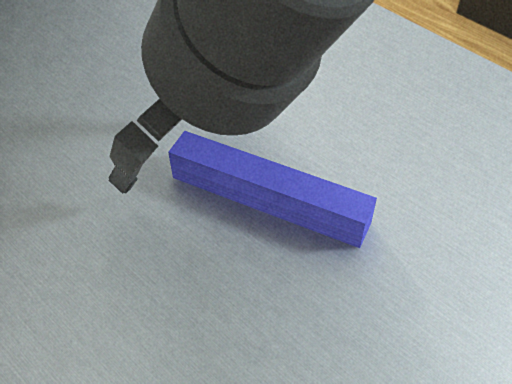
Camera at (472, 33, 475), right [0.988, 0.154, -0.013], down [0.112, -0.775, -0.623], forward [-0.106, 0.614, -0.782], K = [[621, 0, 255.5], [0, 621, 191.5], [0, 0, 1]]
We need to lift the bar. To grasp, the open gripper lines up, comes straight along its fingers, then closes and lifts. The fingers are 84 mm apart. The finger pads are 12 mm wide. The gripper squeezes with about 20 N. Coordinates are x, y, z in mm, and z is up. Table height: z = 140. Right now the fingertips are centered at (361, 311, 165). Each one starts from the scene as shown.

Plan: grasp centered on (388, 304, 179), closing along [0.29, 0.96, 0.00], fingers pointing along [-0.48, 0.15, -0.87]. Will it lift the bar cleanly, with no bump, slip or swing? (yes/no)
no

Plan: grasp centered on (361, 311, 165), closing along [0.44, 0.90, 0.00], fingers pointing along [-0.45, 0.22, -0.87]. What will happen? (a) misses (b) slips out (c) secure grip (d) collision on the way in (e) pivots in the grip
b

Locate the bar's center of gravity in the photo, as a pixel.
(269, 187)

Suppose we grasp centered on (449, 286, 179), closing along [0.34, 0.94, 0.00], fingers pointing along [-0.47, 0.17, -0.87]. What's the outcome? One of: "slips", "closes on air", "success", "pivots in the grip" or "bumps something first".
closes on air
